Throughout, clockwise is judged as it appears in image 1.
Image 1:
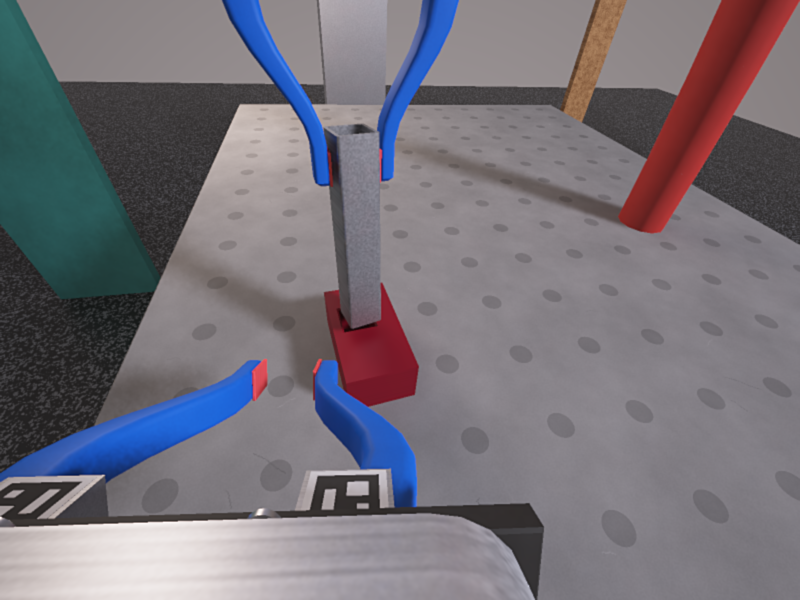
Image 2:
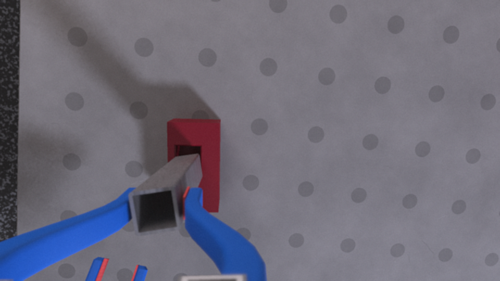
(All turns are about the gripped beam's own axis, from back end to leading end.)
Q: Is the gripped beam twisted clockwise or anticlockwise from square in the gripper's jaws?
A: anticlockwise
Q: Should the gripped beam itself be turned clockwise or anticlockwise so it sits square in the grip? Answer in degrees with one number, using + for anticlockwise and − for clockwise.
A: -8.8
